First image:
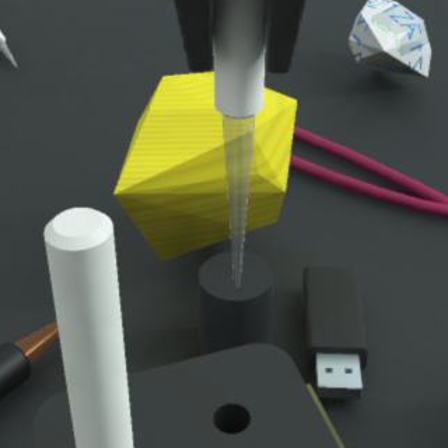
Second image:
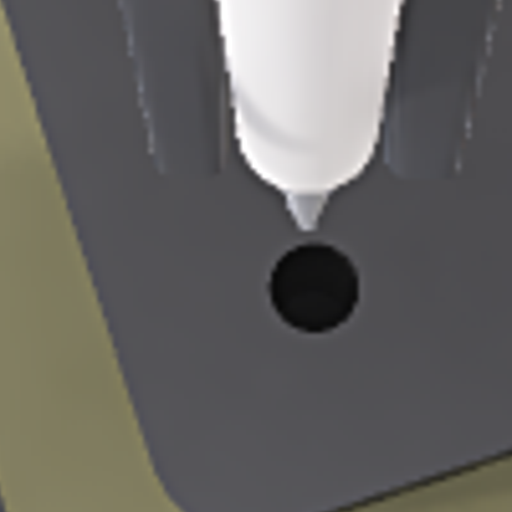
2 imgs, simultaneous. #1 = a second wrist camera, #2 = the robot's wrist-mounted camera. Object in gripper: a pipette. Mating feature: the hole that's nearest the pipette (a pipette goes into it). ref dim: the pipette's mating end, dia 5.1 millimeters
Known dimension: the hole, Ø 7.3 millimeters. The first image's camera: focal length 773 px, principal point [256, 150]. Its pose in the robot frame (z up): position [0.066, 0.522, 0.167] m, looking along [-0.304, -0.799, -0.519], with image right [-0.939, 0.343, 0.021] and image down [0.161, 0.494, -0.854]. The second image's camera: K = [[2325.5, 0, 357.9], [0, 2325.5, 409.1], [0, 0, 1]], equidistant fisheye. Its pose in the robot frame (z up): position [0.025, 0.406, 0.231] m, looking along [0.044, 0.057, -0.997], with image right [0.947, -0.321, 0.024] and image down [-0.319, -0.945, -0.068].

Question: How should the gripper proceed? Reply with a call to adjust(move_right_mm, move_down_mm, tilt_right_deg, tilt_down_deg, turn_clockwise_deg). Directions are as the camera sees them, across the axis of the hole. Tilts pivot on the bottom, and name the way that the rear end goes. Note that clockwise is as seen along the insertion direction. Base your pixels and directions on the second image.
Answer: adjust(0.7, 0.2, 0, 0, 0)
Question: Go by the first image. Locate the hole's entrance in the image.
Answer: [231, 418]
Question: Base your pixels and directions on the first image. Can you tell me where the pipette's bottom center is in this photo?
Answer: [236, 285]
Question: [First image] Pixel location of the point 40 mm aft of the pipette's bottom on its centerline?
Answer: [239, 71]
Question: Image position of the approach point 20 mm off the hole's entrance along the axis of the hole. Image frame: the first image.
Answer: [232, 343]
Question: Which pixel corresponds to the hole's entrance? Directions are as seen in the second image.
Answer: [314, 287]
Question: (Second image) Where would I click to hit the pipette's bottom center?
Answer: [306, 223]
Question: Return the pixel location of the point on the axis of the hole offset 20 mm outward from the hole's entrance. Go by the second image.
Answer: [316, 254]
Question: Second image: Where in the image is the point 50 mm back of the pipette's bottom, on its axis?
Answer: [308, 58]
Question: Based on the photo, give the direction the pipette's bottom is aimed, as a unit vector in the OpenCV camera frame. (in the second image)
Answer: [-0.02, 0.07, 1.00]
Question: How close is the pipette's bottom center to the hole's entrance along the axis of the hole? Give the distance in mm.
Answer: 33.7 mm
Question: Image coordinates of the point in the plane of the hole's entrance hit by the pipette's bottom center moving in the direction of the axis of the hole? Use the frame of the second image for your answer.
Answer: [306, 285]
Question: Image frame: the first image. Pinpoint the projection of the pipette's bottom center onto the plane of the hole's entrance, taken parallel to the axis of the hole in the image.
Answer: [235, 419]
